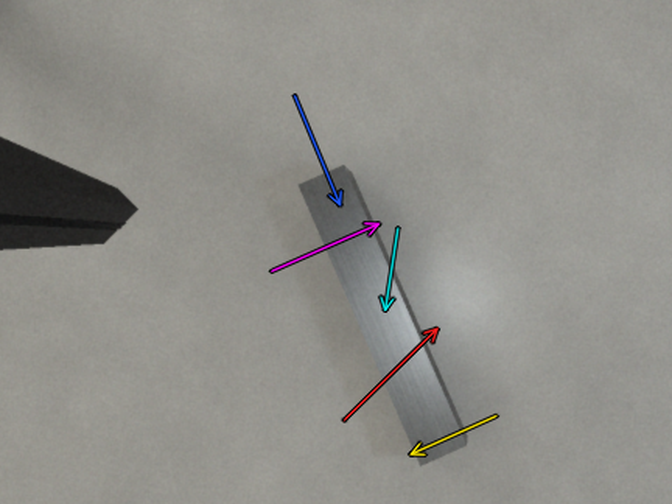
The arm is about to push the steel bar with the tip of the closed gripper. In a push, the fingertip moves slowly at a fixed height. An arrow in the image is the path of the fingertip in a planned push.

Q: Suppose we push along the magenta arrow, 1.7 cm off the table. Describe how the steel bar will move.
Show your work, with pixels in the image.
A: The push goes from (271, 271) to (378, 224).
In the image, it goes mostly right.
The center of mass is at (384, 313).
The push's line passes above the center of mass.
Pushing right, above the center of mass, turns it clockwise.
Answer: It slides, and turns clockwise by about 25° (seen from above).
